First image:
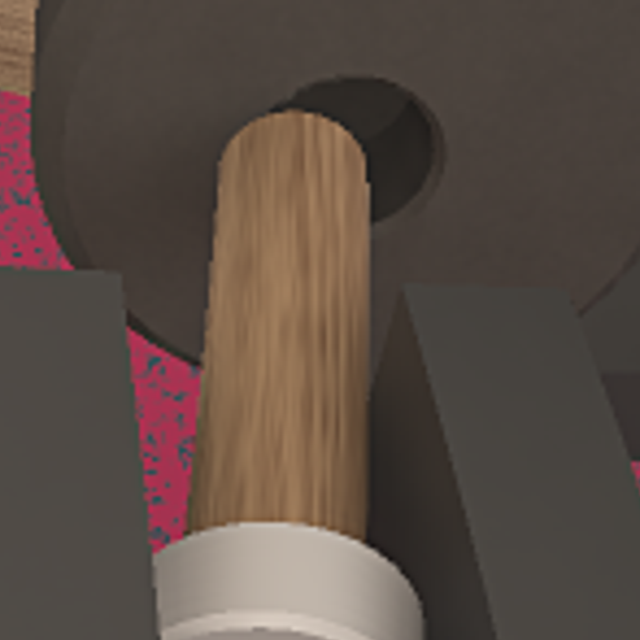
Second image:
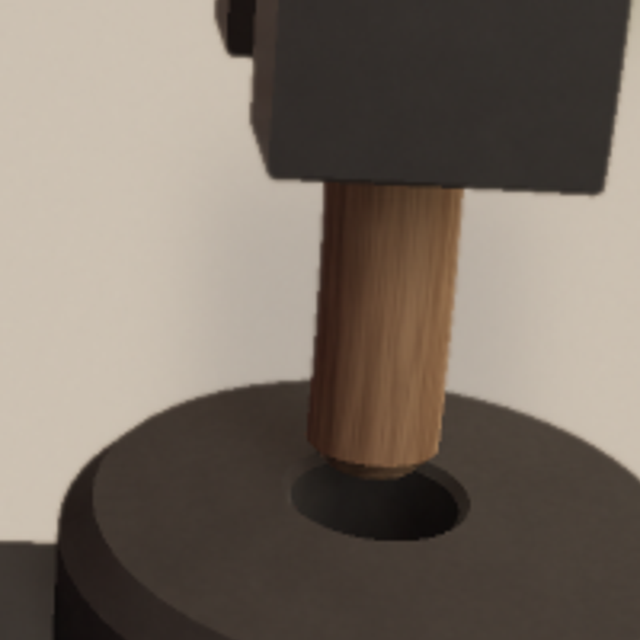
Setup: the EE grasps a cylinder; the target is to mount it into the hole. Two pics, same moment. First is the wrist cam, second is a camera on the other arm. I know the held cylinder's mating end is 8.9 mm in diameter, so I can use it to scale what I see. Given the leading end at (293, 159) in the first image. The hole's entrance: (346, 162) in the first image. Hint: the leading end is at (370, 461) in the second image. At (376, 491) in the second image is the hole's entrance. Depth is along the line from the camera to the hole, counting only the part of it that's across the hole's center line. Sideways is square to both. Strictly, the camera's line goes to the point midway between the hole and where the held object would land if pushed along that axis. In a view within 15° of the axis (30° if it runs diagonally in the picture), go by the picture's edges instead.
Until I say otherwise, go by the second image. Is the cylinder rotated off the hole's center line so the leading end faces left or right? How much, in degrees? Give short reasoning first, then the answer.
Leading end at (370, 461)
10 mm back along its center line: (384, 315)
If it were straight, that would be at (387, 320)
The difference has a component of 4.0 px left
At about 15.37 px/mm, that's 4.0 / 15.37 = 0.3 mm
Its tail end leans asin(0.3 / 10) = 2° that way, so its leading end points right
So: 2° right
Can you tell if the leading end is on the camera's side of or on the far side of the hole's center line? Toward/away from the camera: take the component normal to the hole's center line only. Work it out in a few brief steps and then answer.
The second image: leading end at (370, 461), hole at (376, 491)
The first image: leading end at (293, 159), hole at (346, 162)
Let g be the gap along the axis, d the offset away from the second image's camera, and s the offset to the right in the second image
s ≈ -0.7 mm
In the second image it looks 1.9 mm out along the axis: 0.89 g + 0.46 d = 1.9
In the first image it looks -3.2 mm across the axis (right is positive): -0.84 d + 0.54 s = -3.2
Solving: g = 0.4 mm, d = 3.4 mm
So: far side
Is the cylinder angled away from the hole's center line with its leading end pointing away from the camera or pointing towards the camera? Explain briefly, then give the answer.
Leading end at (370, 461)
10 mm back along its center line: (384, 315)
If it were straight, that would be at (387, 320)
The difference has a component of 4.8 px away from the camera
At about 5.64 px/mm, that's 4.8 / 5.64 = 0.9 mm
Its tail end leans asin(0.9 / 10) = 5° that way, so its leading end points towards the camera
So: towards
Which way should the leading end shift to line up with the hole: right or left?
right
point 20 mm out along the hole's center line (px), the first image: (378, 383)
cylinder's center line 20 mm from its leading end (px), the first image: (284, 378)
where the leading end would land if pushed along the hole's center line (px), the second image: (369, 467)
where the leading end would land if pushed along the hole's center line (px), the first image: (292, 155)
